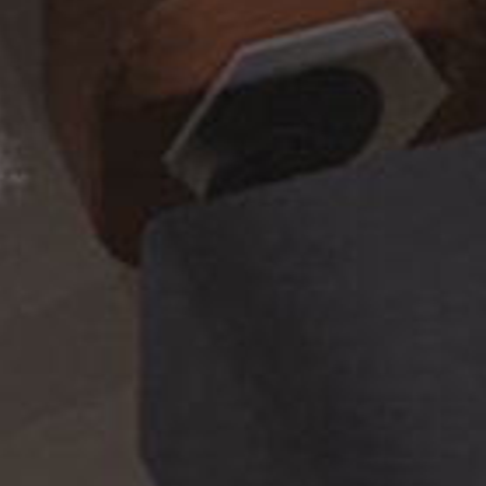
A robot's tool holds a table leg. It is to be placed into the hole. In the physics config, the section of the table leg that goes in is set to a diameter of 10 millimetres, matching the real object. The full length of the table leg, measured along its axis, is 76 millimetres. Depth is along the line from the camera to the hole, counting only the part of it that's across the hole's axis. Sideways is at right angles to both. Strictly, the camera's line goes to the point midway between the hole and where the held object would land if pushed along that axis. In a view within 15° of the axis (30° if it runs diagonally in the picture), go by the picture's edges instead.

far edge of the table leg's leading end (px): (287, 215)
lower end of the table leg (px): (267, 178)
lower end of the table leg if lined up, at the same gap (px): (321, 158)
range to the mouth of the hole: 16.5 cm
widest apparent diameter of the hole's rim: 168 px
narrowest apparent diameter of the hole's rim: 105 px
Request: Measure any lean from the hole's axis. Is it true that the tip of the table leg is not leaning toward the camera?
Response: No
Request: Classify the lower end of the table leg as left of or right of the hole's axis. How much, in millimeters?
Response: left, 4 mm
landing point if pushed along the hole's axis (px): (252, 149)
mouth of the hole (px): (305, 129)
